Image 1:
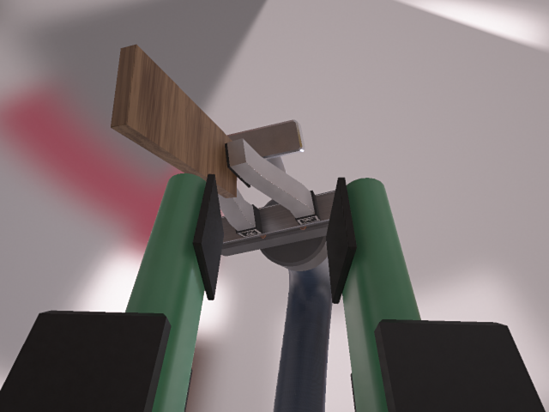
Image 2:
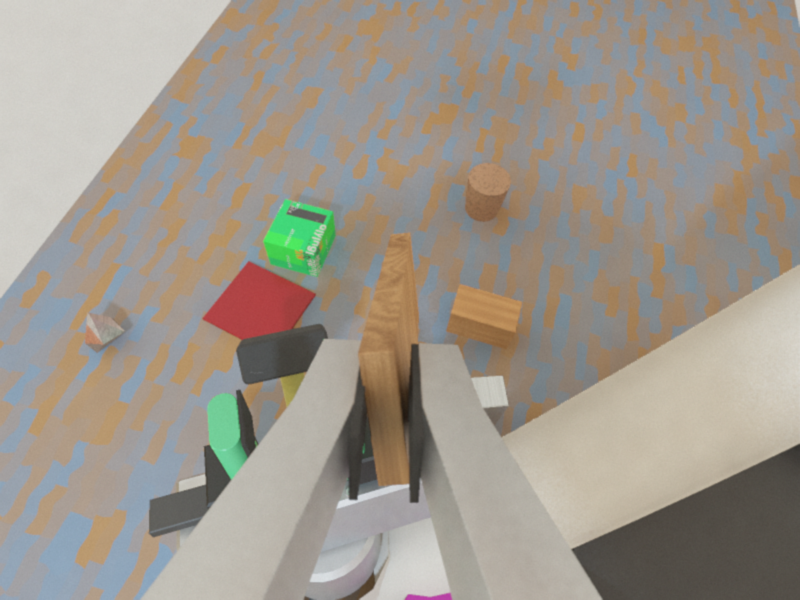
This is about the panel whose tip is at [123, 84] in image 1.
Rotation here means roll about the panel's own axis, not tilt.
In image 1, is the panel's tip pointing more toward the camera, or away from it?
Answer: toward
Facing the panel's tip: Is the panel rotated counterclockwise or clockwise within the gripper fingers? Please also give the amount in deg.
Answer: 9° clockwise
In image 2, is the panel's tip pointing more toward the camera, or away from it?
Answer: away
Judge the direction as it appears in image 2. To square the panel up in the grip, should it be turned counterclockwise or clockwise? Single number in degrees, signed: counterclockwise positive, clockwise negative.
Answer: -9
